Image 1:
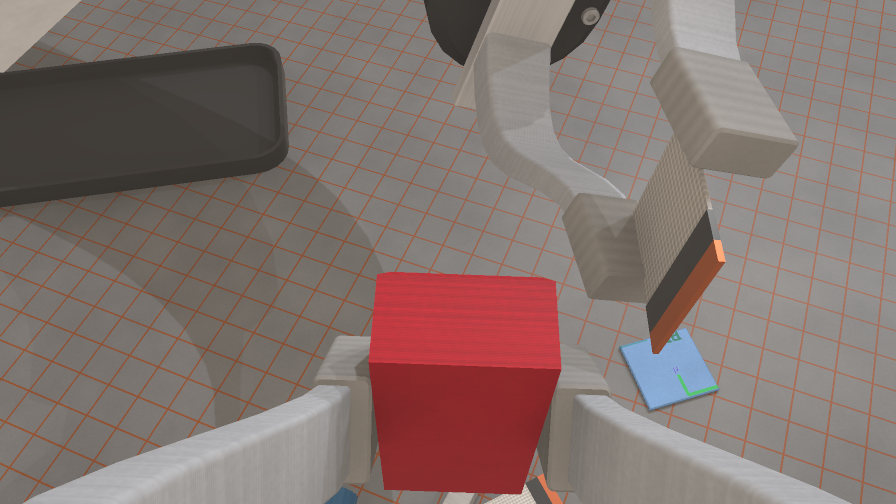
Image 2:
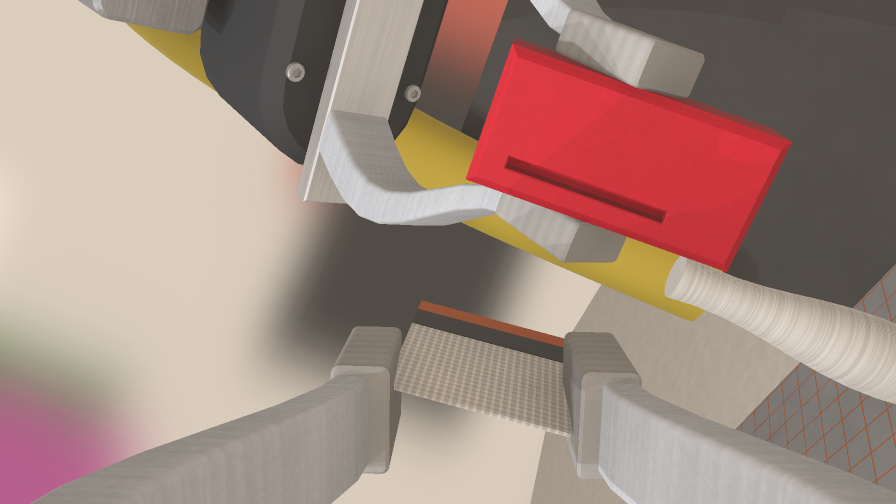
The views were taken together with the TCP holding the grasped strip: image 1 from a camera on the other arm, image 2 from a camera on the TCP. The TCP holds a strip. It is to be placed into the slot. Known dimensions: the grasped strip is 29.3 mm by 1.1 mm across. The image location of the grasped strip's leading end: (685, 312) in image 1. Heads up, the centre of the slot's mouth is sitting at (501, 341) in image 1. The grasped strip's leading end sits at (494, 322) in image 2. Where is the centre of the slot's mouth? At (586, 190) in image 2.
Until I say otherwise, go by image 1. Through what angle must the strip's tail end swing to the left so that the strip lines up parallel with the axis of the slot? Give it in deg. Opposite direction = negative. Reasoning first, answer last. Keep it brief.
Leading end at (685, 312)
30 mm back along its center line: (660, 175)
If it were straight, that would be at (660, 175)
The difference has a component of 0.0 px to the right
At about 5.52 px/mm, that's 0.0 / 5.52 = 0.0 mm
Its tail end leans asin(0.0 / 30) = 0° that way
Final answer: 0
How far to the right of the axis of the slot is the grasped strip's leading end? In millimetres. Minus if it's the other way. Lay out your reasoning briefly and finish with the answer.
Leading end at (685, 312), slot at (501, 341)
Gap along the axis ≈ 2.8 mm
Pushed straight in, it lands at (688, 326)
Its miss has a component of 187.5 px to the right
Scale that way ≈ 6.11 px/mm
Offset = 187.5 / 6.11 = 30.7 mm
Final answer: 30.7
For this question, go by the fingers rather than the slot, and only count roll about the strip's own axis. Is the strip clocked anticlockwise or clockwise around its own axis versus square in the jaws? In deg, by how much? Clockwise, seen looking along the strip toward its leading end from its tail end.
Clockwise, 12°
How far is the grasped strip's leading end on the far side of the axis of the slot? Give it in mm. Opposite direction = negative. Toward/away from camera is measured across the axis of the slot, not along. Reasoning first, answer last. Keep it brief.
Image 1: leading end at (685, 312), slot at (501, 341)
Image 2: leading end at (494, 322), slot at (586, 190)
Let g be the gap along the axis, d the offset away from image 1's camera, and s the offset to the right in image 1
s ≈ 30.7 mm
In image 1 it looks 4.6 mm out along the axis: 0.87 g - 0.48 d + 0.07 s = 4.6
In image 2 it looks 22.5 mm out along the axis: 0.26 g + 0.65 d + 0.71 s = 22.5
Solving: g = 2.8 mm, d = 0.0 mm
Final answer: 0.0
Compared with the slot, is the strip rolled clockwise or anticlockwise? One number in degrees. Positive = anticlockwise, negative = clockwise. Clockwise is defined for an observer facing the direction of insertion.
5
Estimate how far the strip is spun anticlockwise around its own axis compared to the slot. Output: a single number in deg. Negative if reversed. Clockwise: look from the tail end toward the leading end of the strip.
5
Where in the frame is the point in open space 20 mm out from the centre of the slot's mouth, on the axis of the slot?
(499, 246)
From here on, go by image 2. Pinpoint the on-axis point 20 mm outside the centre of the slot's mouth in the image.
(590, 222)
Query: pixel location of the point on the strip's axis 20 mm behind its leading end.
(485, 371)
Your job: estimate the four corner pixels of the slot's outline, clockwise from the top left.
(509, 156), (667, 212), (662, 223), (505, 168)
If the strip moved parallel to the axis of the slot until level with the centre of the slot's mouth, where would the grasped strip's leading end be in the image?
(495, 316)
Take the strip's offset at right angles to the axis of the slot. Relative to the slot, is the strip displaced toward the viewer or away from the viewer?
Away from the viewer
